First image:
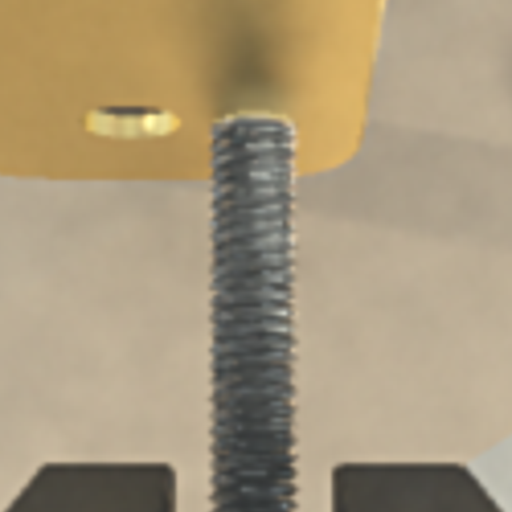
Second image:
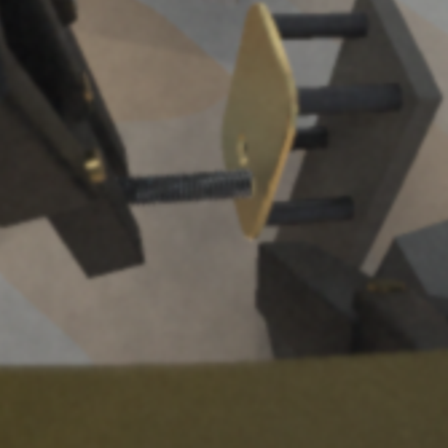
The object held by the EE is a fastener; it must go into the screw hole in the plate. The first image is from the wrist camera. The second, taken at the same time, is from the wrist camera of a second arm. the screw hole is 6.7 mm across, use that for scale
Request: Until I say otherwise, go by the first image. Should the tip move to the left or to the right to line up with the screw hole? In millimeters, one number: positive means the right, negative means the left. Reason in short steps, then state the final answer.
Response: Tip at (253, 125), screw hole at (129, 122)
Gap along the axis ≈ 0.1 mm
Pushed straight in, it lands at (253, 123)
Its miss has a component of 123.8 px to the right
Scale that way ≈ 14.85 px/mm
Offset = 123.8 / 14.85 = 8.3 mm
Answer: -8.3
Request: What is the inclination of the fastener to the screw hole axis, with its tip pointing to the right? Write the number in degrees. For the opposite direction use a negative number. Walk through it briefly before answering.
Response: Tip at (253, 125)
20 mm back along its center line: (253, 418)
If it were straight, that would be at (253, 418)
The difference has a component of 0.0 px to the left
At about 15.45 px/mm, that's 0.0 / 15.45 = 0.0 mm
Its rear end leans asin(0.0 / 20) = 0° that way
Answer: 0
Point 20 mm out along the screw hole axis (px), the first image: (124, 415)
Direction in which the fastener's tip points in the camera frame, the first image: [0.00, -0.96, 0.29]
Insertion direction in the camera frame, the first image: [0.00, -0.96, 0.29]
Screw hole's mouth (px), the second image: (241, 149)
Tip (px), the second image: (250, 183)
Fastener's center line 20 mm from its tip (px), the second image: (149, 190)
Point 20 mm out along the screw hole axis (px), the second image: (143, 155)
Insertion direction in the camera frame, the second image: [1.00, -0.05, 0.06]
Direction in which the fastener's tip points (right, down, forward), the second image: [1.00, -0.05, 0.06]
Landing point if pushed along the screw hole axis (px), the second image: (251, 183)
